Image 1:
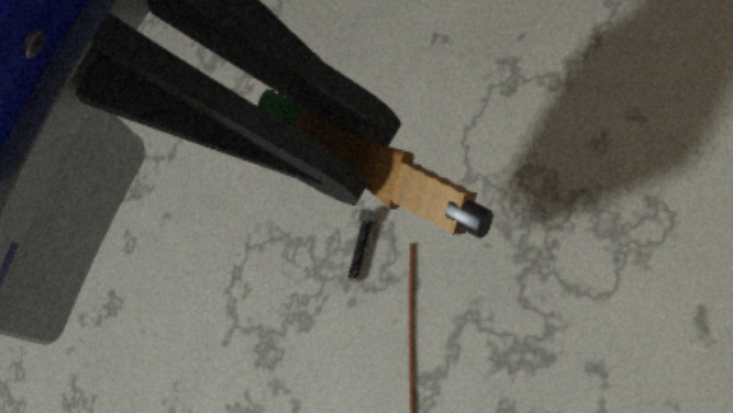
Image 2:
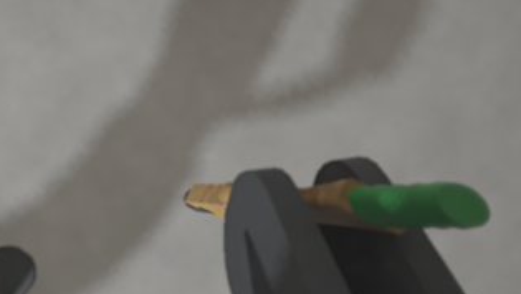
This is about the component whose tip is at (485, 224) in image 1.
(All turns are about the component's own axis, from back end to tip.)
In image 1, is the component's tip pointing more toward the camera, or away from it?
Toward
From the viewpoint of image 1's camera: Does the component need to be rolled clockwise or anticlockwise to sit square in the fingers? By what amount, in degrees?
Clockwise, 29°
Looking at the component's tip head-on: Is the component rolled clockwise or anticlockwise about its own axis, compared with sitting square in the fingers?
Anticlockwise
